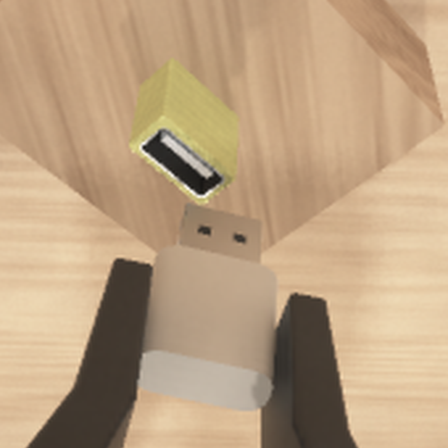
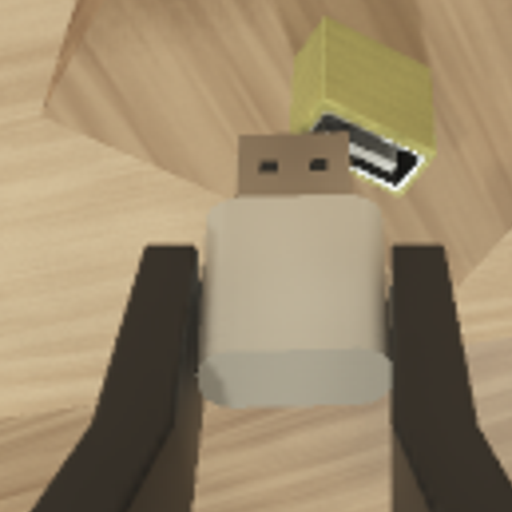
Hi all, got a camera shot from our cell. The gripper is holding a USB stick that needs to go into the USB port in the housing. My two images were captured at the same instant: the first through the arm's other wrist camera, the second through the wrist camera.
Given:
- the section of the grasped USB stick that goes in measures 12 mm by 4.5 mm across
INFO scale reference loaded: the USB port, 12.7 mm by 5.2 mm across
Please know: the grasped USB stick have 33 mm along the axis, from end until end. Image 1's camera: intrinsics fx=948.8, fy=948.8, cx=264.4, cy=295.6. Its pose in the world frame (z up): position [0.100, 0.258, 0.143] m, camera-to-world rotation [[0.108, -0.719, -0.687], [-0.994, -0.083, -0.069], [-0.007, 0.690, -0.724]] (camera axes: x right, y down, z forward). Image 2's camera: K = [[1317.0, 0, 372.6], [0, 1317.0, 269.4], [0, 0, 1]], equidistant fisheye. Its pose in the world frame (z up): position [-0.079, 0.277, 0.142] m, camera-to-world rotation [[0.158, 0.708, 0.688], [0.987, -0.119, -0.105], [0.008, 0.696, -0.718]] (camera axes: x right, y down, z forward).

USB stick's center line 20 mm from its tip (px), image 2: (294, 278)
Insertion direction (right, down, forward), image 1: [0.01, -0.69, 0.72]
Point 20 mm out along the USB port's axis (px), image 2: (363, 272)
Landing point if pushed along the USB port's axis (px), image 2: (296, 116)
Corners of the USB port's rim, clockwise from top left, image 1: (140, 147), (164, 127), (224, 179), (200, 197)
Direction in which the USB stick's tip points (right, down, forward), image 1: [0.04, -0.67, 0.74]
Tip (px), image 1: (221, 222)
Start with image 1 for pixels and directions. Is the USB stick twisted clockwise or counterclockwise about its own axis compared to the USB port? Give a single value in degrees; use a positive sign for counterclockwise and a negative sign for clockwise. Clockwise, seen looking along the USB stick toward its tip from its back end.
31.8
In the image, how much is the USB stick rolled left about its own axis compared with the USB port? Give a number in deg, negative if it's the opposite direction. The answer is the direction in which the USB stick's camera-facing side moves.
31.8
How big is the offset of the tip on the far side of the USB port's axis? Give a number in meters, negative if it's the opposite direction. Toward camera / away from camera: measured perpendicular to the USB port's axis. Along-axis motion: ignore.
0.0061
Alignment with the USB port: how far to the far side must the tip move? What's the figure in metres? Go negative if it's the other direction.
-0.0061
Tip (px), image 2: (294, 147)
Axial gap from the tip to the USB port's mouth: 0.0056 m
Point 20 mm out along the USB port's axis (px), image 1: (172, 249)
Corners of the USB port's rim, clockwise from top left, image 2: (326, 112), (421, 158), (397, 187), (303, 143)
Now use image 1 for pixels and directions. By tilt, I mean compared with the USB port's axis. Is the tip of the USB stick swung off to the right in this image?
Yes.
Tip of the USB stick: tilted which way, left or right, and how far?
1.9° to the right
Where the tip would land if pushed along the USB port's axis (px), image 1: (222, 199)
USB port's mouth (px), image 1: (183, 163)
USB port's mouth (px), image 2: (362, 150)
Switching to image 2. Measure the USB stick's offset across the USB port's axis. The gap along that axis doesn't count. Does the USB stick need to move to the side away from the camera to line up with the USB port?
Yes
